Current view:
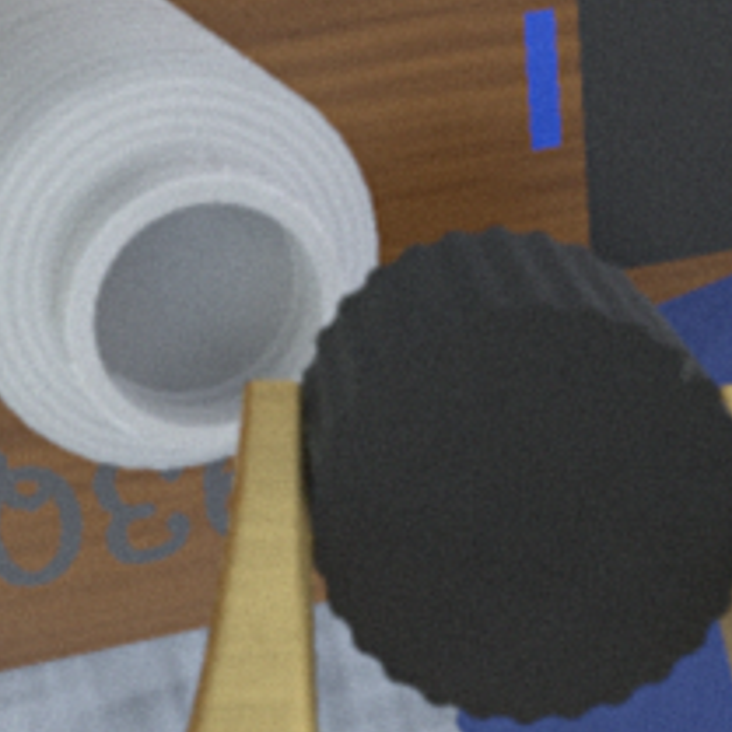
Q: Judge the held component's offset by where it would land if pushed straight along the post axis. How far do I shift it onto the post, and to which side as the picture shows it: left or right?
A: 15 mm to the left
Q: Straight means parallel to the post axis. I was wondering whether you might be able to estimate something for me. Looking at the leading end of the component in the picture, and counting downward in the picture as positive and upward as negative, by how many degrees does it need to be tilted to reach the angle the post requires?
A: -2°
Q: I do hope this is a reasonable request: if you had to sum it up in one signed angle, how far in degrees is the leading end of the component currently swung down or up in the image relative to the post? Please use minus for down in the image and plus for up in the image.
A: -2°
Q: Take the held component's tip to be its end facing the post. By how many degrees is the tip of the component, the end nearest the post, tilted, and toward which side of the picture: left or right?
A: 14° to the right
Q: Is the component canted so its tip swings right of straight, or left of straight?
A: Right
